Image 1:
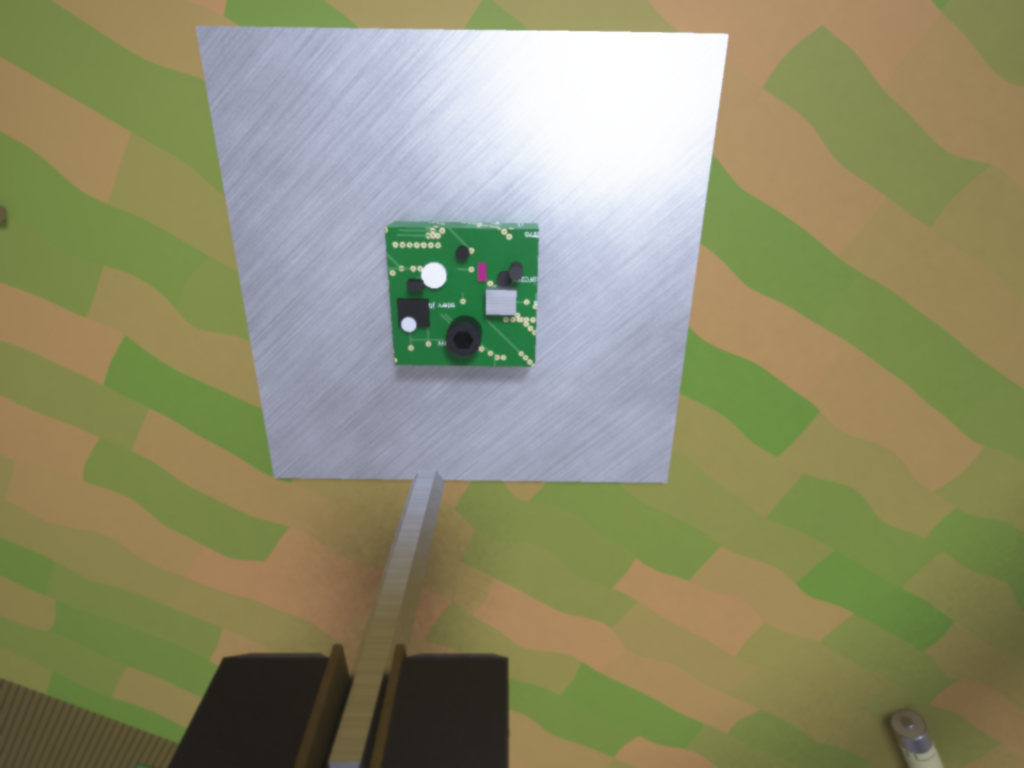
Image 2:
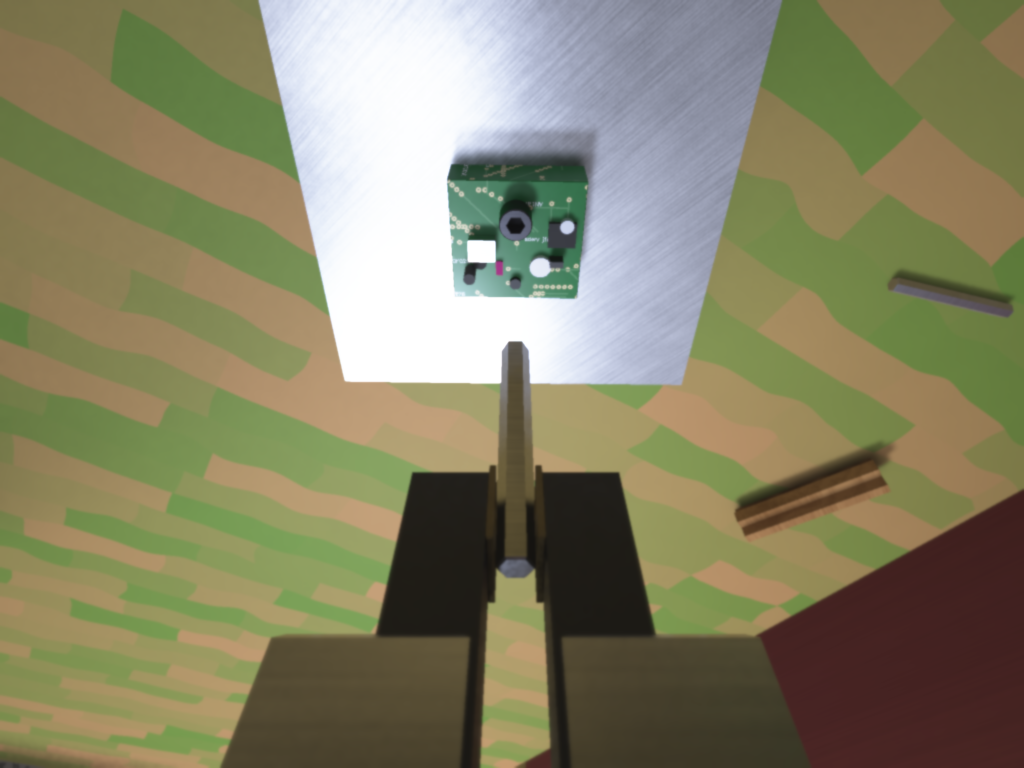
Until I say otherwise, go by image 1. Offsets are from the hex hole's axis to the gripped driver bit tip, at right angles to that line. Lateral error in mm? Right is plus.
0.9 mm

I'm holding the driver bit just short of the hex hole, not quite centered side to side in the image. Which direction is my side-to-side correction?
Leftward.

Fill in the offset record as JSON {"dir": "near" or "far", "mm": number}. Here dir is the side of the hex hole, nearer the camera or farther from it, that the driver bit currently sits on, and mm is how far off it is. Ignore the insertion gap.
{"dir": "far", "mm": 3.4}

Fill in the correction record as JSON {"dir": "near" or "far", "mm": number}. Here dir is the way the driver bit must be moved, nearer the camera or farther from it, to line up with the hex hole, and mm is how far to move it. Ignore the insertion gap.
{"dir": "near", "mm": 3.4}
